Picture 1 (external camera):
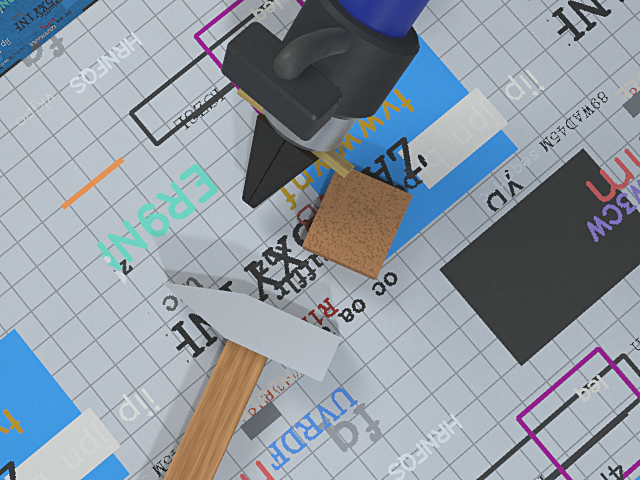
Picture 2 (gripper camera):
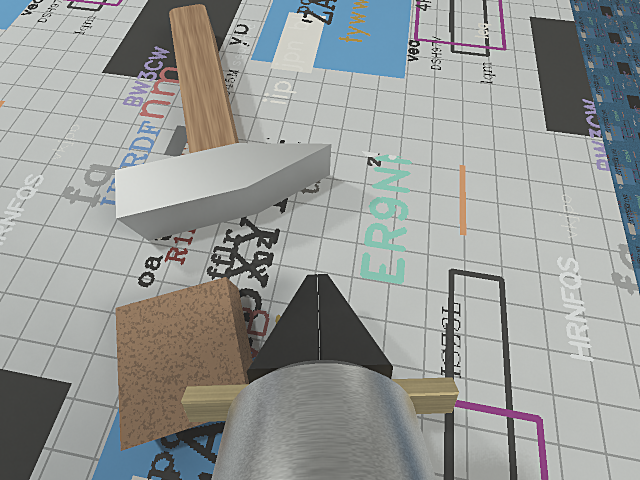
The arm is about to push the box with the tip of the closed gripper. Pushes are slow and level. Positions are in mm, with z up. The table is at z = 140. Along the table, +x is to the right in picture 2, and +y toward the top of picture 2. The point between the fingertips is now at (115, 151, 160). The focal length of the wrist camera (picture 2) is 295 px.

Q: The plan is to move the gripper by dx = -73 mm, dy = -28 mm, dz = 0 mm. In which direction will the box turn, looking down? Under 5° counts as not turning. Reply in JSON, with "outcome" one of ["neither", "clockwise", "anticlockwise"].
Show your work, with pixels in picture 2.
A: The push goes from (317, 277) to (166, 333).
In picture 2, it goes mostly left.
The center of mass is at (189, 355). Projected to the push's height, it's at (183, 355).
The push's line passes above the center of mass.
Pushing left, above the center of mass, turns it counterclockwise.
Answer: {"outcome": "anticlockwise"}

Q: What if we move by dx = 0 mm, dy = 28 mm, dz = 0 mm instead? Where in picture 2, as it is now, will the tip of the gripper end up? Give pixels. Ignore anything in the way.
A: (317, 228)

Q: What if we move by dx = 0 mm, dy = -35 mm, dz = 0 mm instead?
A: (317, 347)

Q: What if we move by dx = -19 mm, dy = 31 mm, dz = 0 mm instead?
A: (284, 223)
